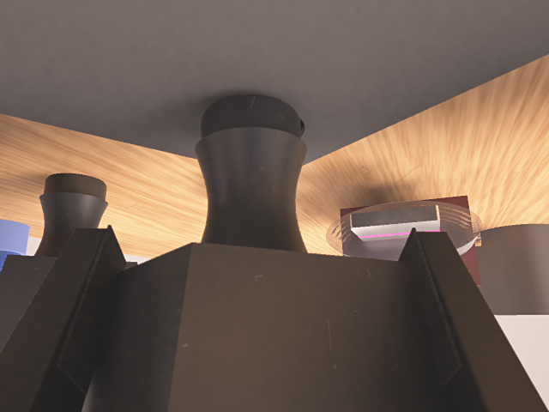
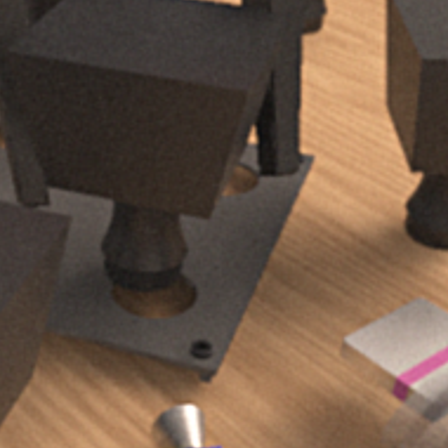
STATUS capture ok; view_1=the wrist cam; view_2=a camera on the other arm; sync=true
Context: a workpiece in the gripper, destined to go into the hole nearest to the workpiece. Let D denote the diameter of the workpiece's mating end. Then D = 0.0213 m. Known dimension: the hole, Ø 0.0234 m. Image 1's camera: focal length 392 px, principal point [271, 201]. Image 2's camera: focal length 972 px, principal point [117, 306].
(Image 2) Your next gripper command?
Move the workpiece 3.4 mm right and 7.4 mm toward the camera. Then push it straight in.
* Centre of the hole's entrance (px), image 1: [255, 130]
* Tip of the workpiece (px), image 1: [250, 120]
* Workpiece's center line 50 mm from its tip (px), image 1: [253, 368]
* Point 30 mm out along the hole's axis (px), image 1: [256, 256]
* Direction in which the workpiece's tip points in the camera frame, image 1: [-0.02, -0.96, 0.29]
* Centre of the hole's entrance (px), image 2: [154, 291]
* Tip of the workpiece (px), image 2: [142, 270]
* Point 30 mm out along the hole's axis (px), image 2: [160, 195]
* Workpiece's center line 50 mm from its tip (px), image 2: [153, 101]
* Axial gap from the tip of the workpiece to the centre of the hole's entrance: 1.5 mm
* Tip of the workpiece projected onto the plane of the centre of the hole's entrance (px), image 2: [142, 275]
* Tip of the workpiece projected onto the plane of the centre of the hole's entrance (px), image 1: [250, 114]
